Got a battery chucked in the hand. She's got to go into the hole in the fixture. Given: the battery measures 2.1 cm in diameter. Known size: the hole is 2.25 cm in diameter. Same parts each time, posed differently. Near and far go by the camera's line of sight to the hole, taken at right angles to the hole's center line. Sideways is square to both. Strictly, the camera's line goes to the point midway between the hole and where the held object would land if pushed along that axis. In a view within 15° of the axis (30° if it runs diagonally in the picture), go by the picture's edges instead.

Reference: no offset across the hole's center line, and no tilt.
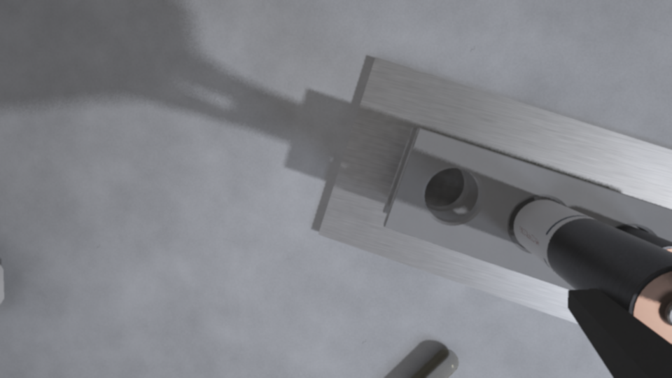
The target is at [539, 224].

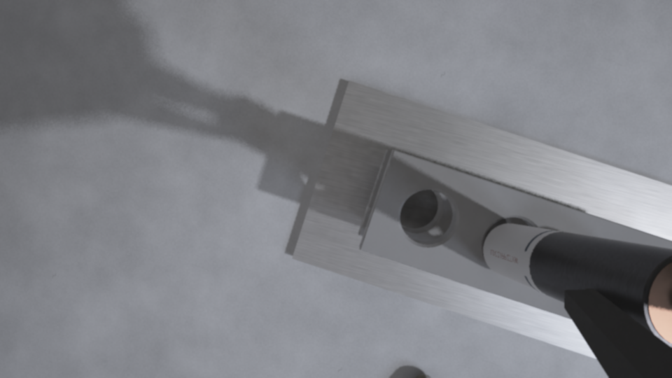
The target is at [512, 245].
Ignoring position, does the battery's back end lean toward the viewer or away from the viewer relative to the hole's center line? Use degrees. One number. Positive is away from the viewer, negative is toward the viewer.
3
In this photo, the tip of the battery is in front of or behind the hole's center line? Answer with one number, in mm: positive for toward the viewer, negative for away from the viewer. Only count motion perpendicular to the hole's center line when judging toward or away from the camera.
2
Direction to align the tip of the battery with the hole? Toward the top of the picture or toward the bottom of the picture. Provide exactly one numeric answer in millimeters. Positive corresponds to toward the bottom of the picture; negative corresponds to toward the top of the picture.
-2
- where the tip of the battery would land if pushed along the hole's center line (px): [505, 248]
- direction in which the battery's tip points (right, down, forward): [-0.09, 0.00, 1.00]

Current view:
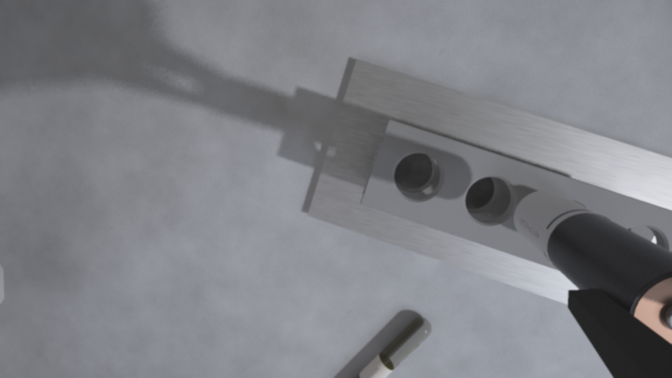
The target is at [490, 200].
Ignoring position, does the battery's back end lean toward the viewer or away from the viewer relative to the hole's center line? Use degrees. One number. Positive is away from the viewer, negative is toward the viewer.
2
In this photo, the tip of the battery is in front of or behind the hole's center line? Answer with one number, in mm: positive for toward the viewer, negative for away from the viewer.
-9
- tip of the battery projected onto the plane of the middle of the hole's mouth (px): [514, 201]
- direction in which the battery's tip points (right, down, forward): [0.11, -0.23, 0.97]

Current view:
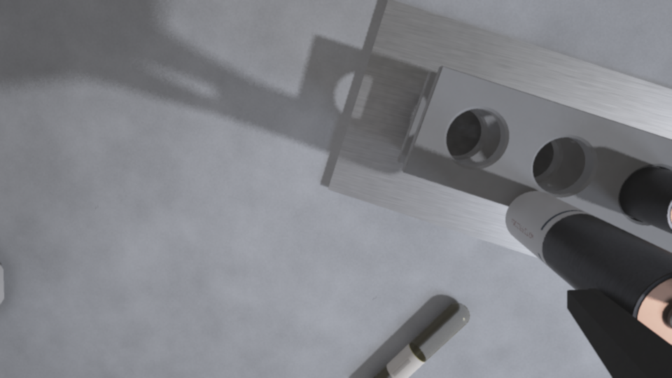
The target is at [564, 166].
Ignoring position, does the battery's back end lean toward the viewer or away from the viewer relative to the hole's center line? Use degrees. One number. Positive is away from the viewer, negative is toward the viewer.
2
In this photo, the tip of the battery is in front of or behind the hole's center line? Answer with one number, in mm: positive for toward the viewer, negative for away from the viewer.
2
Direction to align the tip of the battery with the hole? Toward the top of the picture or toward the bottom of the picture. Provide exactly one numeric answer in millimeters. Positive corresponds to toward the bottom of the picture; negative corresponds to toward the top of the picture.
-22
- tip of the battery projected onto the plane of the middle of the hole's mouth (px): [528, 214]
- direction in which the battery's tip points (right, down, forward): [0.05, -0.22, 0.97]

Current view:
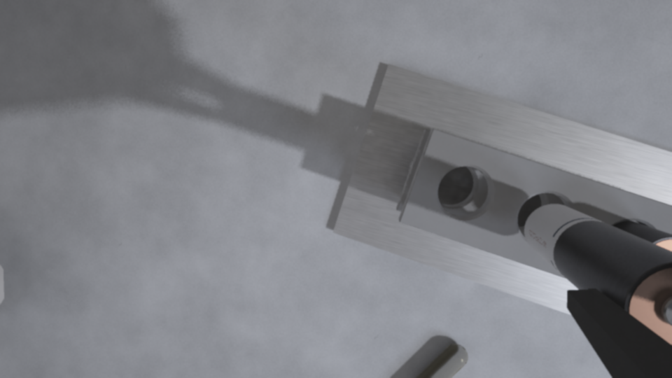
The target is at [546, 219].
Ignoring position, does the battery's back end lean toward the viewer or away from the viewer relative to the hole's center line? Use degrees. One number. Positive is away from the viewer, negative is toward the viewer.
-3
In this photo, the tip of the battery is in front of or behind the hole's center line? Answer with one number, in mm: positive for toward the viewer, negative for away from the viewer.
2
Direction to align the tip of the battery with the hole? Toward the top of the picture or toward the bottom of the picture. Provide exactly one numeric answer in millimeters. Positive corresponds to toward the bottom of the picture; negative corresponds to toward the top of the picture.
-3
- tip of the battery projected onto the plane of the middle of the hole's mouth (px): [539, 223]
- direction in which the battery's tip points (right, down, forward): [0.18, -0.13, 0.97]

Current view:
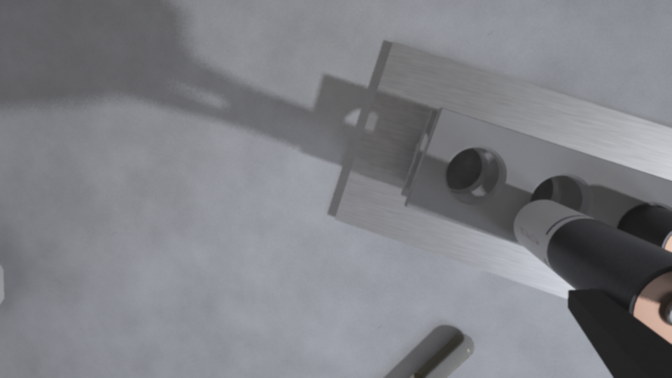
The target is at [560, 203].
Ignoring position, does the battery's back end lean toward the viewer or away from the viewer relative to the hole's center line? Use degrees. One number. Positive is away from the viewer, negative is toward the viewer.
0
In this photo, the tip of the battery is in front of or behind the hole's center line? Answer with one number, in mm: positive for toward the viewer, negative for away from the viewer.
4
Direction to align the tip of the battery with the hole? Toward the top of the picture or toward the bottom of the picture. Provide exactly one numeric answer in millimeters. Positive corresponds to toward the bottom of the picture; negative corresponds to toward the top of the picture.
-11
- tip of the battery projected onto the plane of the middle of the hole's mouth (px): [536, 222]
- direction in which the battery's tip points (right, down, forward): [0.11, -0.16, 0.98]

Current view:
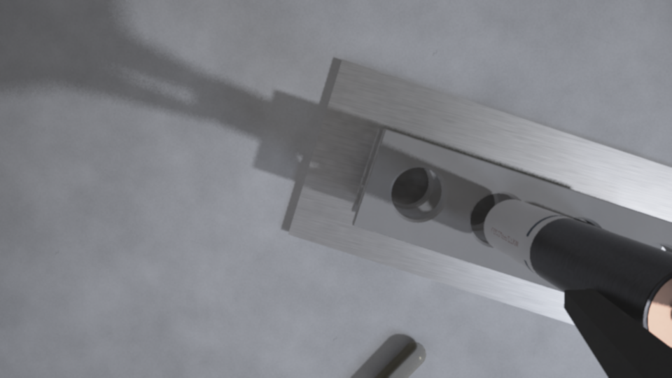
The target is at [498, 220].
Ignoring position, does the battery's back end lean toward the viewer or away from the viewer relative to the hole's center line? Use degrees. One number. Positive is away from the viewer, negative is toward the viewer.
6
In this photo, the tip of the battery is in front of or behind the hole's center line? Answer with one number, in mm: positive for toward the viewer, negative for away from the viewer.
0
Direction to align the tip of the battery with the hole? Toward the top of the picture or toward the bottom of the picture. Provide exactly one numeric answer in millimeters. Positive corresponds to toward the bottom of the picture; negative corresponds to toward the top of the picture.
0
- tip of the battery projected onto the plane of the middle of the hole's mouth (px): [498, 218]
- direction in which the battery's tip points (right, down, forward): [-0.09, -0.17, 0.98]

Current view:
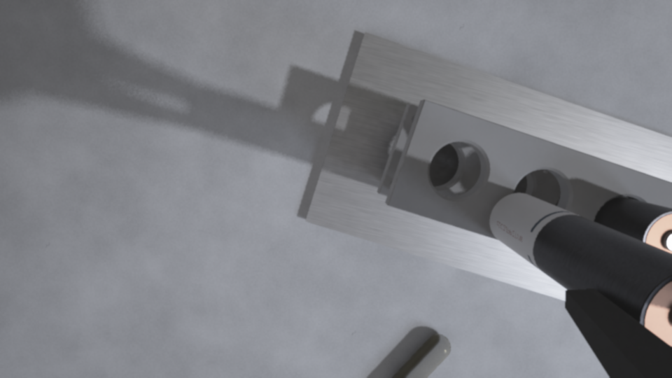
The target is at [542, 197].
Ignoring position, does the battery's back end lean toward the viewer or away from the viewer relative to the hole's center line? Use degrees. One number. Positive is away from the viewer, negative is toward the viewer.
3
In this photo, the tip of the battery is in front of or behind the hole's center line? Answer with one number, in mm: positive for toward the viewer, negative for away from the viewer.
8
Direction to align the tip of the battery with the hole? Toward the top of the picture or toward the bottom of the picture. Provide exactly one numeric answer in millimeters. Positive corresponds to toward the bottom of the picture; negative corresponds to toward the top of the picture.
-11
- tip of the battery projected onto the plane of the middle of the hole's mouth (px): [512, 217]
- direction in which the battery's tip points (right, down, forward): [-0.05, -0.21, 0.98]
